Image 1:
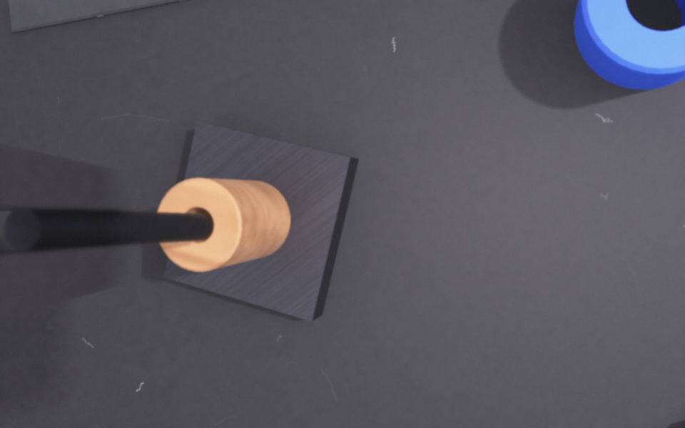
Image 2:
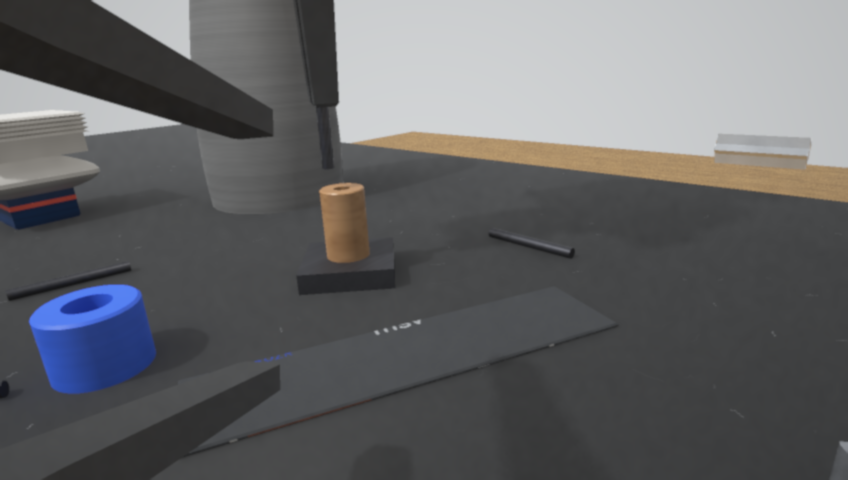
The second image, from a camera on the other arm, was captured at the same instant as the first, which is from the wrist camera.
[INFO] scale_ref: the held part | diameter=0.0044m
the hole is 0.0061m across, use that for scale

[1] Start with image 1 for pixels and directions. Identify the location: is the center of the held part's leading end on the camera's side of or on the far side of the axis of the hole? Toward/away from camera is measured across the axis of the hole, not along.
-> camera's side

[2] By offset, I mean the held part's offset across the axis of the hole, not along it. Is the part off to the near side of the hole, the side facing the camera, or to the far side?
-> near

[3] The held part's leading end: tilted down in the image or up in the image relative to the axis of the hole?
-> down
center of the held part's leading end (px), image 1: (197,227)
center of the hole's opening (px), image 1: (196,225)
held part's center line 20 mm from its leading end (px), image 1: (129,227)
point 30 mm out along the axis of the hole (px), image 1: (93,235)
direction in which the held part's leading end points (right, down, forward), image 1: [0.25, 0.01, 0.97]
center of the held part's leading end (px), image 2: (328,167)
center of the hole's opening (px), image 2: (341,188)
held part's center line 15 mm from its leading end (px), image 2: (324,125)
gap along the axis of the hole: 8 mm
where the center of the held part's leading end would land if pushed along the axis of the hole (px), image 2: (330,189)
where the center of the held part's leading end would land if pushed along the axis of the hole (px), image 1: (218,224)
